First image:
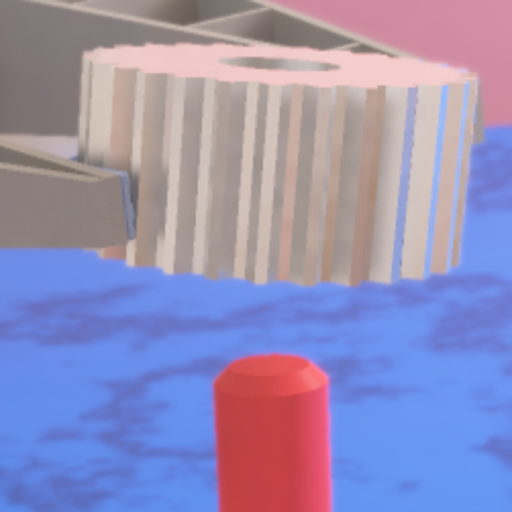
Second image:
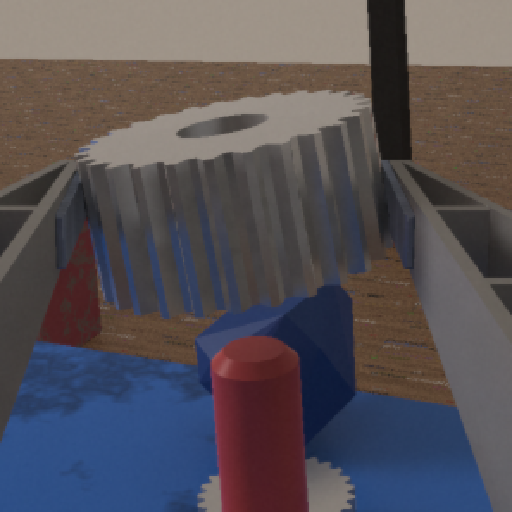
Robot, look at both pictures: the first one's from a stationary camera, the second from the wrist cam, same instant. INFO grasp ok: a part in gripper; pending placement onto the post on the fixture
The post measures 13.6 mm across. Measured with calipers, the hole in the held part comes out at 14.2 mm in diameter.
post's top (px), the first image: (269, 364)
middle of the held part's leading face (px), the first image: (265, 247)
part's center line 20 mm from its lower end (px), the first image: (278, 73)
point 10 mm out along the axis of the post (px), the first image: (266, 282)
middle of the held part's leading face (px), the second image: (247, 260)
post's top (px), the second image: (254, 348)
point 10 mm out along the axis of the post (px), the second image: (249, 286)
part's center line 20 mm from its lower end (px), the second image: (223, 132)
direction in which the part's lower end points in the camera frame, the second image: [0.18, 0.98, 0.12]
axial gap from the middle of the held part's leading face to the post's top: 14.2 mm
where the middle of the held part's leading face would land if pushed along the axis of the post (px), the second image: (254, 348)
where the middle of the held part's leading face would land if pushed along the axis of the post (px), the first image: (269, 364)

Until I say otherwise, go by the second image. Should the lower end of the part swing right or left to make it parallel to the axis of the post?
left

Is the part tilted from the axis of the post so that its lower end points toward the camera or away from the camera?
toward

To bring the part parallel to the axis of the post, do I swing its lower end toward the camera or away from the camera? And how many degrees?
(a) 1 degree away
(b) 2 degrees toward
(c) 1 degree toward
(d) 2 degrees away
d

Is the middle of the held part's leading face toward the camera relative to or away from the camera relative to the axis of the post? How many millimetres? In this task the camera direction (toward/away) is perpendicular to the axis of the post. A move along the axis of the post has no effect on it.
away, 0.1 mm

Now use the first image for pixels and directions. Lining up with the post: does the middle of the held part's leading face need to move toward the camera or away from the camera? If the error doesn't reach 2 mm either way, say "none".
none
